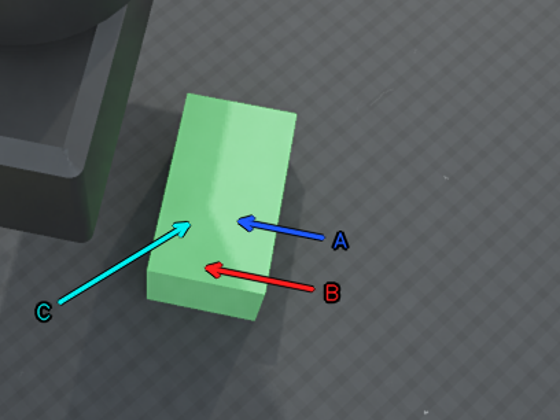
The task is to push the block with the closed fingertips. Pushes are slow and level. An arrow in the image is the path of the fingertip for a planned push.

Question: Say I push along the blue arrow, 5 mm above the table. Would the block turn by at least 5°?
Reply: No.
